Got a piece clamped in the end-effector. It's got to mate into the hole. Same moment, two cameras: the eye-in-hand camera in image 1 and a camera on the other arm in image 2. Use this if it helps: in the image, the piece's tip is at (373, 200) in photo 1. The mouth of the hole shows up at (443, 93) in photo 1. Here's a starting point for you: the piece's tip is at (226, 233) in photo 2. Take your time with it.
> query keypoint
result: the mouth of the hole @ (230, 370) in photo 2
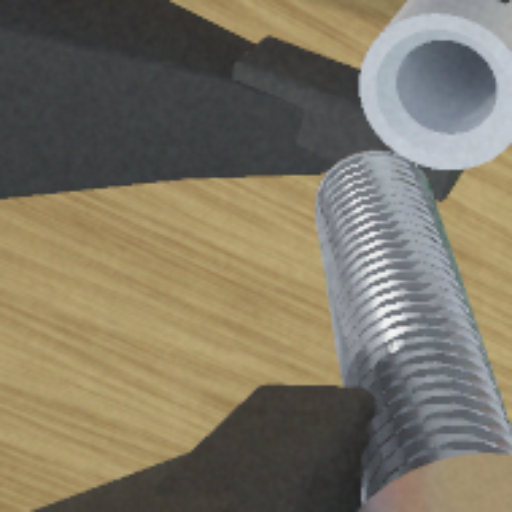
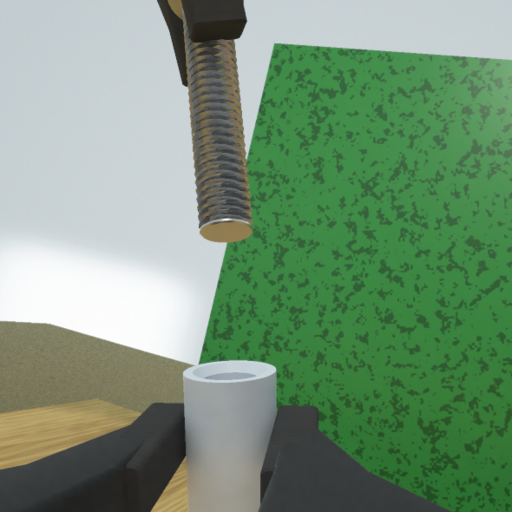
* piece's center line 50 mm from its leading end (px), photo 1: (441, 471)
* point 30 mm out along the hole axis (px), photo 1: (376, 198)
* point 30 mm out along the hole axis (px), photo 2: (227, 235)
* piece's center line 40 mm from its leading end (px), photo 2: (212, 75)
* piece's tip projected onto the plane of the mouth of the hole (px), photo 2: (230, 370)
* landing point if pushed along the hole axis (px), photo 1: (441, 92)
